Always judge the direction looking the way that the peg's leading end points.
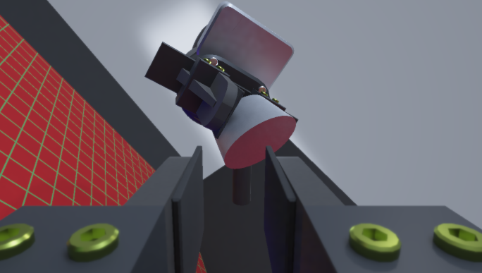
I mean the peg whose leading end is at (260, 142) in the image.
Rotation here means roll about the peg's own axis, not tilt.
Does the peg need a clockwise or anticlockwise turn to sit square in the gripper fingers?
clockwise

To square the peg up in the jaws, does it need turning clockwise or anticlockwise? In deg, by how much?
clockwise, 29°
